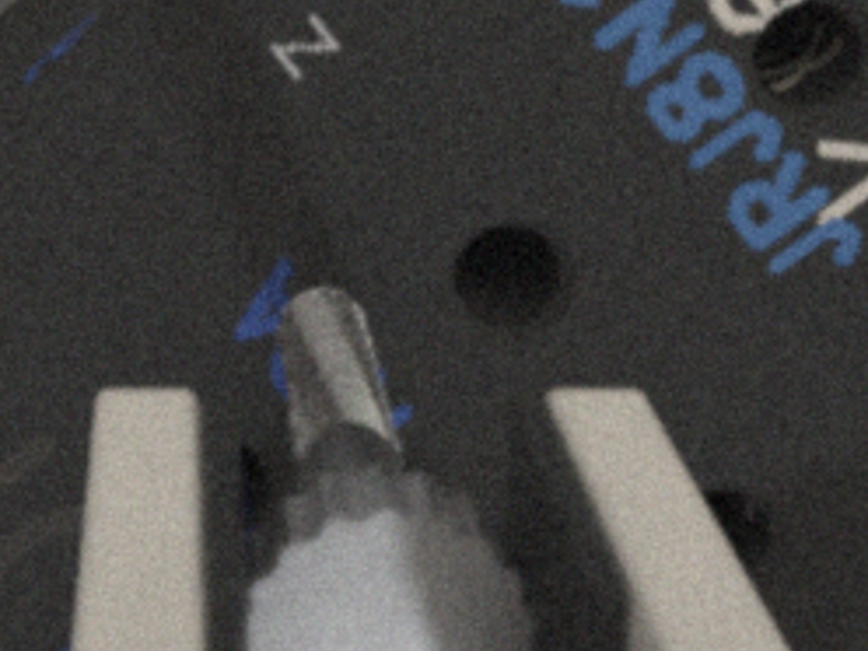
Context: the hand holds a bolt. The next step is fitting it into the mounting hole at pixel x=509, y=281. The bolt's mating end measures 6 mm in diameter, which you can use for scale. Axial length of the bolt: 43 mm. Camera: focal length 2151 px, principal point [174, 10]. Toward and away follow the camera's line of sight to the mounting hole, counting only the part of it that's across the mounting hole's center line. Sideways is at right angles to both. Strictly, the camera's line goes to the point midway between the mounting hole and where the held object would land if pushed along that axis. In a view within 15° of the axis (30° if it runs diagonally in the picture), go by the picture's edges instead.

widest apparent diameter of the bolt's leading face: 87 px
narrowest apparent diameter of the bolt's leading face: 81 px
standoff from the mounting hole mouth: 2 mm

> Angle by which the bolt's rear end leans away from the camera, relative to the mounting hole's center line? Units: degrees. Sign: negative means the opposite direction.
-1.5

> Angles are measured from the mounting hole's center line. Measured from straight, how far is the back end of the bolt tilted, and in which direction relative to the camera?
1.5°, toward the camera
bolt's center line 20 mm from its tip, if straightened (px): [352, 458]
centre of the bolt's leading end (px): [321, 328]
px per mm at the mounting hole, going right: 14.9
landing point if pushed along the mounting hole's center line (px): [319, 319]
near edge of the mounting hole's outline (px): [492, 233]
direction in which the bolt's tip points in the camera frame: [-0.01, -0.21, 0.98]
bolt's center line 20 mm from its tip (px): [346, 451]
